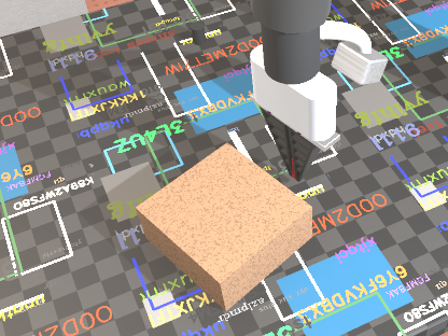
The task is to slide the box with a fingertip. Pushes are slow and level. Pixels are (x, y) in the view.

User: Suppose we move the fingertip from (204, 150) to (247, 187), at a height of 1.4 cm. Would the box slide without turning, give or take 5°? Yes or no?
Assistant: No
